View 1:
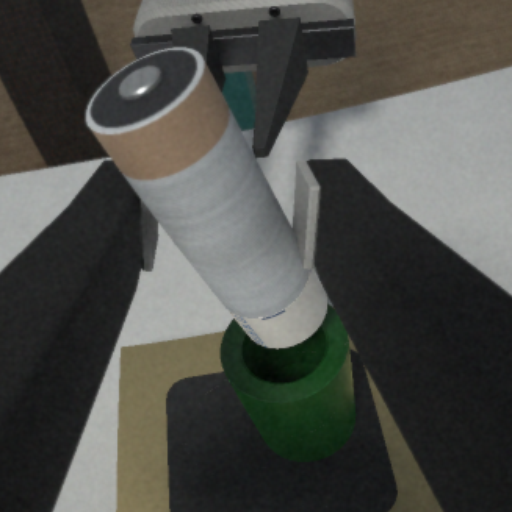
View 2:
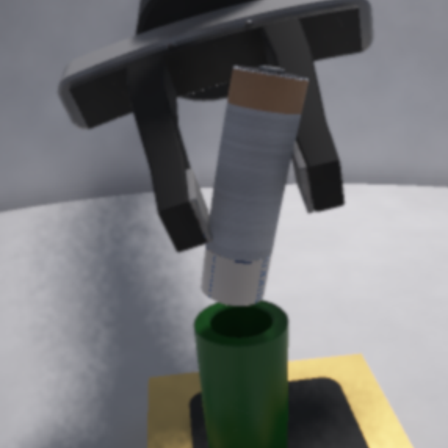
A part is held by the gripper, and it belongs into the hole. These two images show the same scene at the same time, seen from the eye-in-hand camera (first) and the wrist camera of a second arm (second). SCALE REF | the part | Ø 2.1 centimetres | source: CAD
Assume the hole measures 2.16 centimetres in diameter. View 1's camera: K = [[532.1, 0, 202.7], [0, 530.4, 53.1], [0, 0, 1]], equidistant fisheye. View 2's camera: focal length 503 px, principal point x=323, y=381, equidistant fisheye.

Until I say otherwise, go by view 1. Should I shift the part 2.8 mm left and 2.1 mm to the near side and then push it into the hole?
Not yet. Tilt the part's back end 10 degrees right and 2 degrees to the near side, pivoting on its bottom. Then make that move, and slide it straight in.
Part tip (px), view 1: x=285, y=310
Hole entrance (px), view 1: x=283, y=344
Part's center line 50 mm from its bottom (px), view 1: x=195, y=172
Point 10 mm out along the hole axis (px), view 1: x=277, y=326
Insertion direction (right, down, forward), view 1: [0.25, 0.84, 0.49]
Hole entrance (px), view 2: x=241, y=319
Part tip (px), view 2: x=232, y=290
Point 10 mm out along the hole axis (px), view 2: x=240, y=294
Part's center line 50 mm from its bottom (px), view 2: x=258, y=138
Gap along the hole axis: 12.8 mm
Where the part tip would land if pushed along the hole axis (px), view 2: x=234, y=324
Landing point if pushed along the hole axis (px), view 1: x=291, y=334
